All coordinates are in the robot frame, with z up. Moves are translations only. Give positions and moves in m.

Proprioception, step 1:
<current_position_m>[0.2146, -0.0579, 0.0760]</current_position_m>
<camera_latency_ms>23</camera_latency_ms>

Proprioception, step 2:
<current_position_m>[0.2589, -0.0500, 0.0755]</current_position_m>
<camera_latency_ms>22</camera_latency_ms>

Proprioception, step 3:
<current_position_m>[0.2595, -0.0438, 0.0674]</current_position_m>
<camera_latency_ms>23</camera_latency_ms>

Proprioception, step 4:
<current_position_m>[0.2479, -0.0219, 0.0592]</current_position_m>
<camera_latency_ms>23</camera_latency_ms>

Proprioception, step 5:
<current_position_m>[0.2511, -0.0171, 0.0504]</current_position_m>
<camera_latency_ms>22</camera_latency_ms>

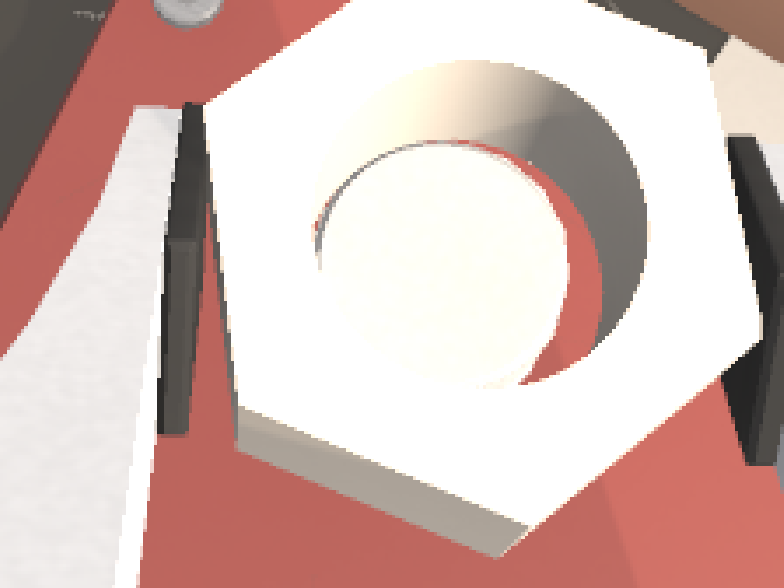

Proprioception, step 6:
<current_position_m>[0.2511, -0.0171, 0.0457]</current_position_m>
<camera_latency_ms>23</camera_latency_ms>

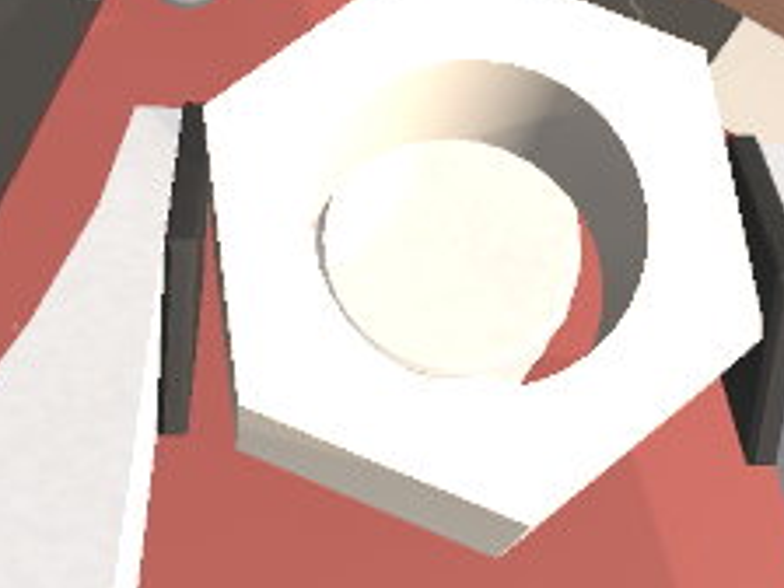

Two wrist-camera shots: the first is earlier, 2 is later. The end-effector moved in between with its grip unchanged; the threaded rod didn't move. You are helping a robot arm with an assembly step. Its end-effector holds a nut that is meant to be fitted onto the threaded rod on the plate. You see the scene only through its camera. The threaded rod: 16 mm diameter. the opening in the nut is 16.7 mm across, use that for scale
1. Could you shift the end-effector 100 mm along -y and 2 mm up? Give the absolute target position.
[0.2511, -0.1171, 0.0477]
